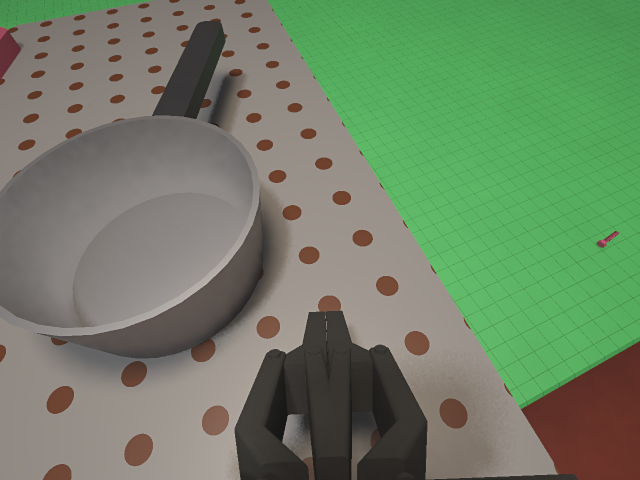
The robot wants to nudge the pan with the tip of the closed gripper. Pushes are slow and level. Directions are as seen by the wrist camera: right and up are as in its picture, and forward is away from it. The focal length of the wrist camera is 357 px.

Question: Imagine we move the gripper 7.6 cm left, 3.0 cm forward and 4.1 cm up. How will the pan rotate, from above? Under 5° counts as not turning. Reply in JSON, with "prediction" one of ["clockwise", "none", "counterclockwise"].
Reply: {"prediction": "none"}

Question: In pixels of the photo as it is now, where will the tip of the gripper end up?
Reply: [195, 247]

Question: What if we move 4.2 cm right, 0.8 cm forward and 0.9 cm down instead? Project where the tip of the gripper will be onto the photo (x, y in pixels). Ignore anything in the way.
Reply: [407, 345]

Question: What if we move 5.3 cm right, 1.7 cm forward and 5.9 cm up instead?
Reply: [423, 215]
